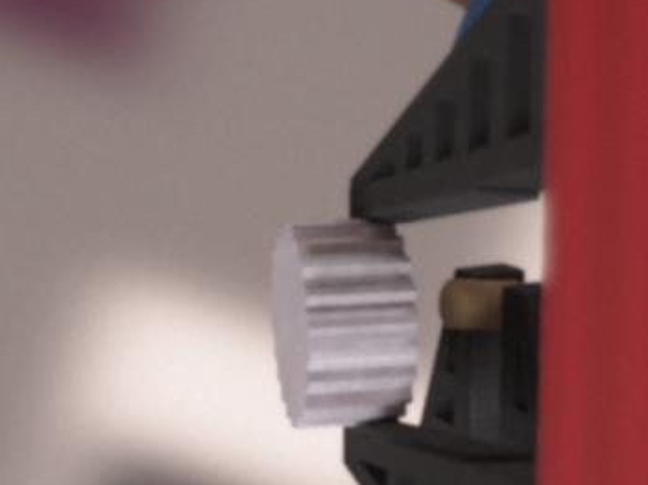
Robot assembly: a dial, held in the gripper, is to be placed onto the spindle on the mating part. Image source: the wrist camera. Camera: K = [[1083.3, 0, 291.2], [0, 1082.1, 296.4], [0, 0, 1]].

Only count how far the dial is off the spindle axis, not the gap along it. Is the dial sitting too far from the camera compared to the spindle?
Yes
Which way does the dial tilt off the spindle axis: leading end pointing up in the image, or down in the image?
up
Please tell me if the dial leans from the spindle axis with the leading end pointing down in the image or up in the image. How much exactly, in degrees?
5° up
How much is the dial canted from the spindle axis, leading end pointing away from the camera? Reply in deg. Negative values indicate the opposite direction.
-12
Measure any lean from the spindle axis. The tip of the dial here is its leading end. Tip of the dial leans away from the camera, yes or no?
No
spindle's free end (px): [451, 303]
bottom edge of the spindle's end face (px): [450, 328]
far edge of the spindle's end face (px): [438, 303]
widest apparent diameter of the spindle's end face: 50 px
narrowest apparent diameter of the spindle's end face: 26 px
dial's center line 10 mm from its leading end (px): [316, 324]
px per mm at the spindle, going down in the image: 7.4
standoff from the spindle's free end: 8.2 mm
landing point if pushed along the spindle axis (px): [441, 321]
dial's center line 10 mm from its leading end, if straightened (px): [321, 318]
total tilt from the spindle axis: 13°
